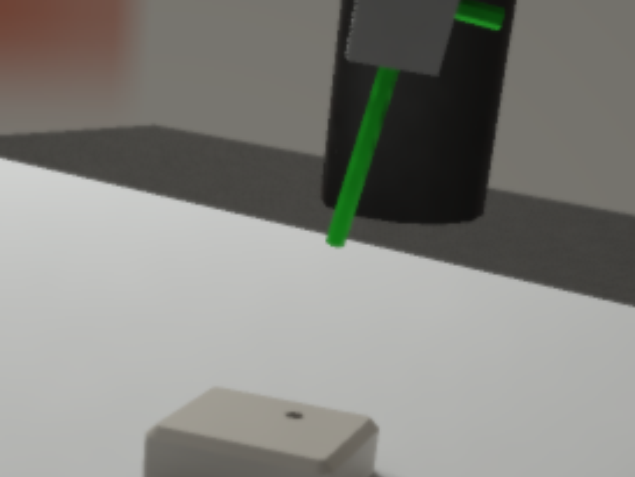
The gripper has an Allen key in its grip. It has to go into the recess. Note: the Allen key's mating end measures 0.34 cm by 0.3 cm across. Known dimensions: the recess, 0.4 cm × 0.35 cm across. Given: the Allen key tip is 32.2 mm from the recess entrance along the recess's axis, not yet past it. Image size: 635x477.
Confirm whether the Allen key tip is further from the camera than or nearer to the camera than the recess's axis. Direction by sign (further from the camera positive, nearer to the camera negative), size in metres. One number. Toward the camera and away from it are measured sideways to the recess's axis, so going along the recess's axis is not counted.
-0.0011
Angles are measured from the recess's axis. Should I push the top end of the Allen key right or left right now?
Left
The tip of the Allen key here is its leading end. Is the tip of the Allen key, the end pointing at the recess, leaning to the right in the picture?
No
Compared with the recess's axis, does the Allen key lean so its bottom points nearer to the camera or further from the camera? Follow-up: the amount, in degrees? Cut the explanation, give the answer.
Further, 4°
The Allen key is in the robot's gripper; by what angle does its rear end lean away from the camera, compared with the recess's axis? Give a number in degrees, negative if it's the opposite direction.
-4
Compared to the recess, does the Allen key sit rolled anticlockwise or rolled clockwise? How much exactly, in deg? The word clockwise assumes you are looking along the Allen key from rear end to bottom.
Unclear from this view: somewhere between 4° anticlockwise and 59° anticlockwise. I'd look again from closer, or from another side.
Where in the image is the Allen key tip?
(334, 245)
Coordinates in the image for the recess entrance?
(294, 415)
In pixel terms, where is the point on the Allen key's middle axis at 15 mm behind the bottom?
(360, 161)
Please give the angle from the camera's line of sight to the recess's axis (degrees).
72°
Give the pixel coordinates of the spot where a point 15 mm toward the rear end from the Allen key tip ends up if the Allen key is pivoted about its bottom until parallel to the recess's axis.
(343, 158)
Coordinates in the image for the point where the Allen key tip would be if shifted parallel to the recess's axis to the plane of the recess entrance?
(315, 419)
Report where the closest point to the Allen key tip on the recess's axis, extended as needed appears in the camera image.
(312, 242)
